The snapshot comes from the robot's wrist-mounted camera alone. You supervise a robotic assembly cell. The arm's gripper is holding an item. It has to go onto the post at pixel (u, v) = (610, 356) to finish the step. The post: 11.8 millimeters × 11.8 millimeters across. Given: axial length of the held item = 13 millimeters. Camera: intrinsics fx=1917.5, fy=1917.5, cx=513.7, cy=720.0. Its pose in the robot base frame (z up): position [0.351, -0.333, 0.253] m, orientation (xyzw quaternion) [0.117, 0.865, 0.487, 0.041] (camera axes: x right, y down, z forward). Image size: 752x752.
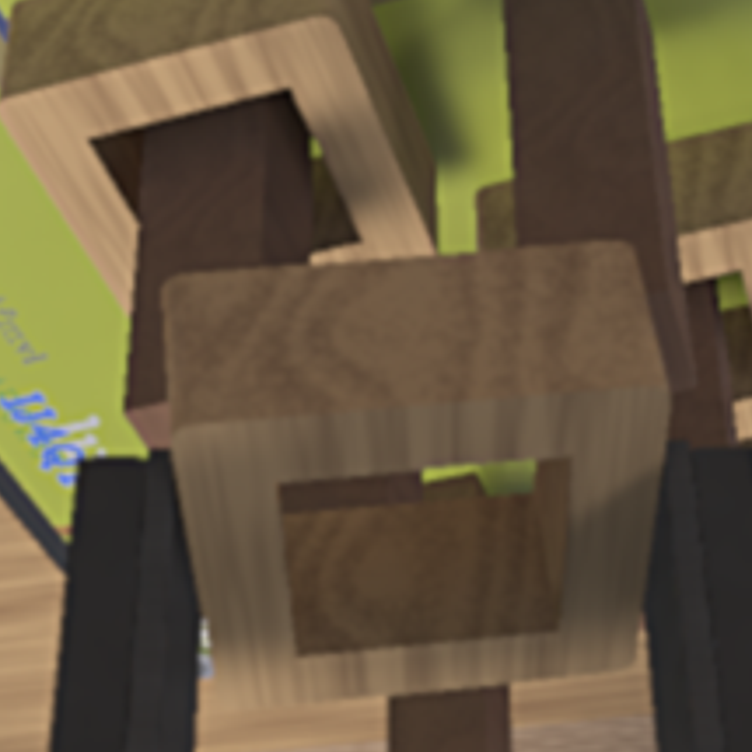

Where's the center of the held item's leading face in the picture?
(405, 417)
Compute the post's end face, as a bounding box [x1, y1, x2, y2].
[520, 290, 696, 417]
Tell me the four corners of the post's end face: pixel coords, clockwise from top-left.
(520, 323), (667, 290), (696, 387), (557, 417)
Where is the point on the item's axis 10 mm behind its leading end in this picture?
(421, 523)
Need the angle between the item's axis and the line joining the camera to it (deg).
48 degrees
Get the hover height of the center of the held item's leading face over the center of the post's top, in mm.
13.0 mm
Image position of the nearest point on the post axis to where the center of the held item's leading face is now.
(622, 483)
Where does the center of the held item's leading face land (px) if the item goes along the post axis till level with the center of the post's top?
(403, 286)
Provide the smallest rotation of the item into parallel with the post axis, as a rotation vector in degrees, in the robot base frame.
[0, 6, 0]
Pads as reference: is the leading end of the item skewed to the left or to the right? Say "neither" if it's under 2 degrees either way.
left
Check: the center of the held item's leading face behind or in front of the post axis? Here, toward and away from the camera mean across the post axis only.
in front
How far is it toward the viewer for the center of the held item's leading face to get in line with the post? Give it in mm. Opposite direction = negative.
-9.1
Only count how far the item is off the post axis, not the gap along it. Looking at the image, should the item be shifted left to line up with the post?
No
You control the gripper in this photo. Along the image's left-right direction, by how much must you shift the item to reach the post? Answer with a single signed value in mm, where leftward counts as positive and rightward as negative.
-15.9 mm
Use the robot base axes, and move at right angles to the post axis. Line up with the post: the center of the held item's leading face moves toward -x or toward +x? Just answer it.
-x
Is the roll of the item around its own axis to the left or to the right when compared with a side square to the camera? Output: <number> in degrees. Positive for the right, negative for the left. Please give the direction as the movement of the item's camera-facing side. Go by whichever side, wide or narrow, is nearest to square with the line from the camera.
4
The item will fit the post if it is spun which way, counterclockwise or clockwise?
counterclockwise
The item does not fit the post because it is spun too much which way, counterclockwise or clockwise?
clockwise
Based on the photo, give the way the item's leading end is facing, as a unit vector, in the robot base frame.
[0.10, 0.01, -0.99]
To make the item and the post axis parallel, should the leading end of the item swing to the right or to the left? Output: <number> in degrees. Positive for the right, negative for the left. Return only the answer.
6
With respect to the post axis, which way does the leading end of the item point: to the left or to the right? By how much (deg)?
left, 6 degrees
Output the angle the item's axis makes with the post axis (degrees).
6 degrees
